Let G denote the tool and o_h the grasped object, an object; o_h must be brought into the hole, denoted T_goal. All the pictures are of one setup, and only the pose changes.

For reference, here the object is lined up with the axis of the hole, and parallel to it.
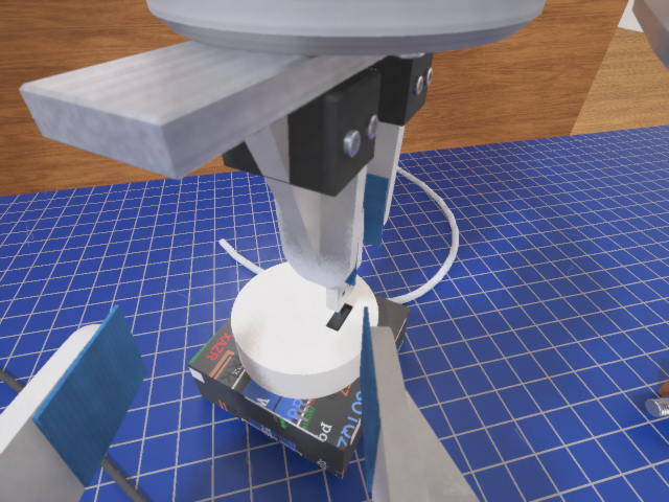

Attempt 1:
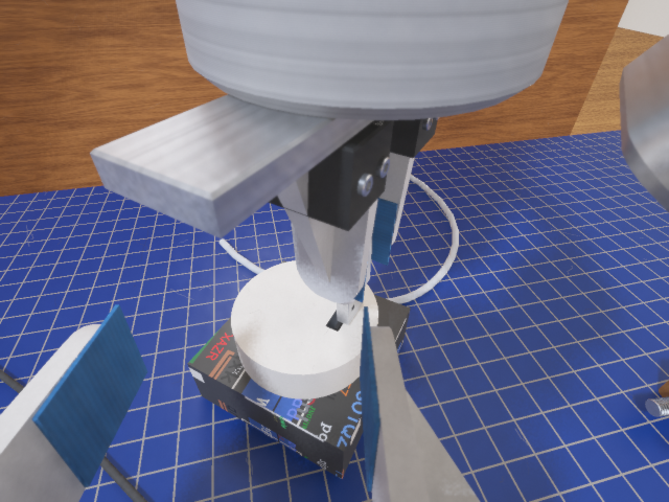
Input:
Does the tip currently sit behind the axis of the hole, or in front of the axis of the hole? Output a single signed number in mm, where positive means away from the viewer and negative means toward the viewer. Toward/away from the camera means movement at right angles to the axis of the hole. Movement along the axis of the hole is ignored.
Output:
1.8
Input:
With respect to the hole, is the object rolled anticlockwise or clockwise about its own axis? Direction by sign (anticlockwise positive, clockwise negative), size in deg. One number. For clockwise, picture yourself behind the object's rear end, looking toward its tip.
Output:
-2
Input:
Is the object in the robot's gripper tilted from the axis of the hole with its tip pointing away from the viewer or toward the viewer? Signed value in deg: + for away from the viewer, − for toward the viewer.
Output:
-1
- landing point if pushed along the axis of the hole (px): x=350, y=312

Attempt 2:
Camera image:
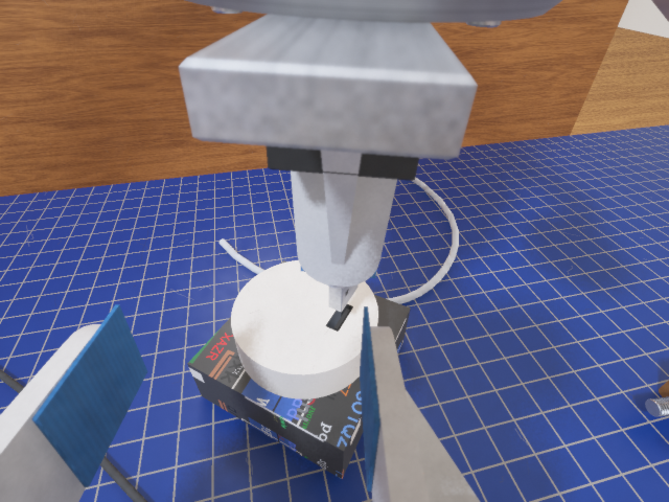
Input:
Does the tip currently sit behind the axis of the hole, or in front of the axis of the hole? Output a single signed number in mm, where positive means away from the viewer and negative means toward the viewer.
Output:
-2.7
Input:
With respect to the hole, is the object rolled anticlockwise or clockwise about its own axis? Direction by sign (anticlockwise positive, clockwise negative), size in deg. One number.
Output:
-1
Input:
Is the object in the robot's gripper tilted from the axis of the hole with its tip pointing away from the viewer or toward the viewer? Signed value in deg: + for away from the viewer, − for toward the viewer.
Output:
0
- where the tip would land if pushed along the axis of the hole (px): x=342, y=322
